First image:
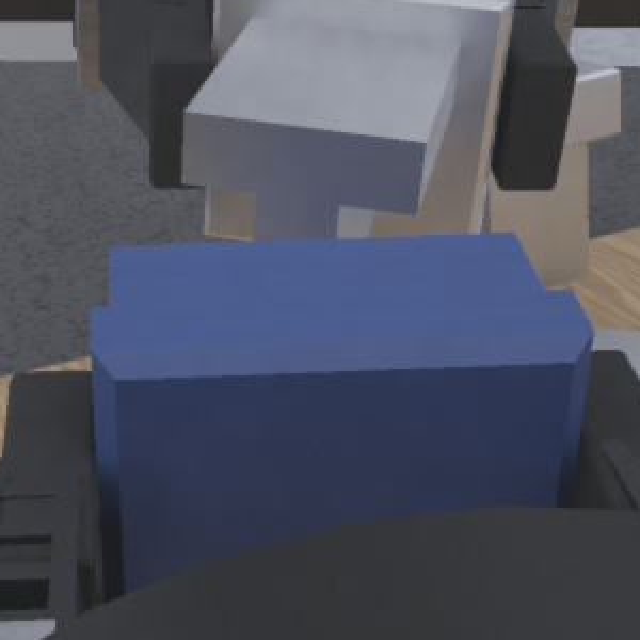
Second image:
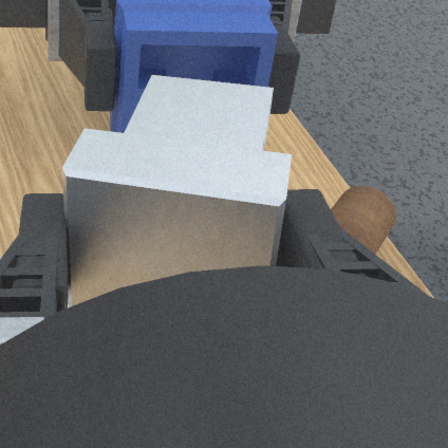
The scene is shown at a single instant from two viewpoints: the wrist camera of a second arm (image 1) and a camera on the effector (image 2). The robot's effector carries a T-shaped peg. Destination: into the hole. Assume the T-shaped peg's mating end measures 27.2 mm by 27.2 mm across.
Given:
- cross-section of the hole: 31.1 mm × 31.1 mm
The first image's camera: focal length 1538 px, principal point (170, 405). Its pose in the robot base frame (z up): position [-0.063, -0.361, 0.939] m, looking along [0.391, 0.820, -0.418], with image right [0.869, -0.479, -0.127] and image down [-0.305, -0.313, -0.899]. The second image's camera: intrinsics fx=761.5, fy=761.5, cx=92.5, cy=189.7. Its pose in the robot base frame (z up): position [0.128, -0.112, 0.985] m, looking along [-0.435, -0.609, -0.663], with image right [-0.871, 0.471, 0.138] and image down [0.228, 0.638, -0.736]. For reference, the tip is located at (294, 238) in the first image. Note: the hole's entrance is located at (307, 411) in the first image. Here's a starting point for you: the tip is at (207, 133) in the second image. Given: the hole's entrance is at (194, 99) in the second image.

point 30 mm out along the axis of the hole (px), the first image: (278, 277)
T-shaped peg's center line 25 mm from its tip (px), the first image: (332, 156)
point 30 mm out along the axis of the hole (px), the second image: (212, 159)
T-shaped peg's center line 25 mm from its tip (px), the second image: (189, 193)
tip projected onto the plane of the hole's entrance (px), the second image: (191, 79)
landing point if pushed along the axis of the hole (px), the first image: (323, 360)
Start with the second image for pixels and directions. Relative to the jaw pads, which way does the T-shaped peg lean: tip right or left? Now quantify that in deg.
17 degrees right
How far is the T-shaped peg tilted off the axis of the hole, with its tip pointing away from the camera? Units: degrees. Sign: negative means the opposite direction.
+6
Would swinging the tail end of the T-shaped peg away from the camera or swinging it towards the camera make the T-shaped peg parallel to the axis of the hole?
away
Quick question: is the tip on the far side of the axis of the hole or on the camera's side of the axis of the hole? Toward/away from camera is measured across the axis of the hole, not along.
camera's side
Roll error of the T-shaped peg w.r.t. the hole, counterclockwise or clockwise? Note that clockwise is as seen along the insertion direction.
counterclockwise
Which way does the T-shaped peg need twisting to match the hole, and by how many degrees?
Clockwise, 3°
